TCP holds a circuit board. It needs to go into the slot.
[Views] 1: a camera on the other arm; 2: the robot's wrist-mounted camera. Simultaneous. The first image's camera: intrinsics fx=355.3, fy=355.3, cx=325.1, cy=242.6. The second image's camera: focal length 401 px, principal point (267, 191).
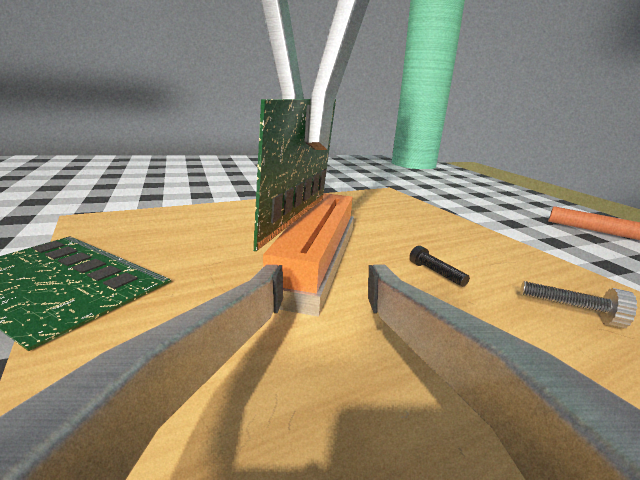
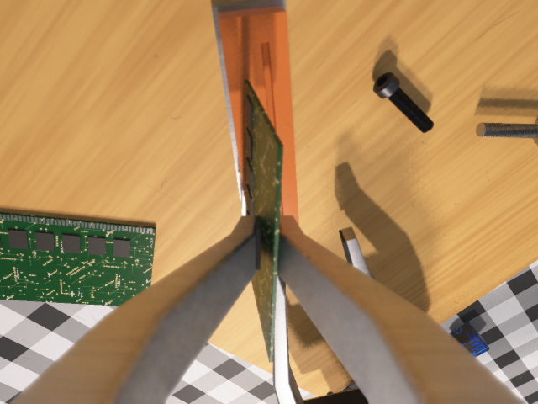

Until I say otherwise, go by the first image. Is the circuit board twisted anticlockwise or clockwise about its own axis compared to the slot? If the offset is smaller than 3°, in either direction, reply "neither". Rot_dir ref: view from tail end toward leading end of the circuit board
clockwise

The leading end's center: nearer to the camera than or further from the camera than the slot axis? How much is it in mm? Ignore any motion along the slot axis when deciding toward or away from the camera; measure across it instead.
9 mm nearer

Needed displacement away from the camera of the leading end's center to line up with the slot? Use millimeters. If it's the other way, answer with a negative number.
9

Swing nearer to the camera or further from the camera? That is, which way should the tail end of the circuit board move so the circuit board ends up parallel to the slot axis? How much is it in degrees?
1° further

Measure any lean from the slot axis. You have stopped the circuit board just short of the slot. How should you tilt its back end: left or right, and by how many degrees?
Left, 4°

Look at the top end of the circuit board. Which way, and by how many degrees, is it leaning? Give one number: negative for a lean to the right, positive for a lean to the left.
-4°

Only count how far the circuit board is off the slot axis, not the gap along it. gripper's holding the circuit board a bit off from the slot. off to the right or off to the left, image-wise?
to the left

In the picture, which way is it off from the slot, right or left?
left
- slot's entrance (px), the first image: (323, 220)
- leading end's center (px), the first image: (295, 220)
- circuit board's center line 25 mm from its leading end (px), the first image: (299, 178)
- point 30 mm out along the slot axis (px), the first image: (327, 171)
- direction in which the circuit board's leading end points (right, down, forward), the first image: [-0.13, 0.90, 0.42]
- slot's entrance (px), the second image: (274, 150)
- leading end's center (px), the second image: (246, 179)
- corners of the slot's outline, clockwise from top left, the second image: (261, 45), (269, 44), (284, 230), (278, 230)
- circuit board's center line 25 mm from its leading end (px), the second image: (255, 207)
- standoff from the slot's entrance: 2 mm
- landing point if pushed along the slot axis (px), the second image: (246, 176)
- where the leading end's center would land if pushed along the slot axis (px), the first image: (294, 223)

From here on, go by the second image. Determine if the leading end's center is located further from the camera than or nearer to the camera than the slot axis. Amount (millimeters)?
11 mm further

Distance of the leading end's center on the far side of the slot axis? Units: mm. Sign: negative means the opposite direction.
11
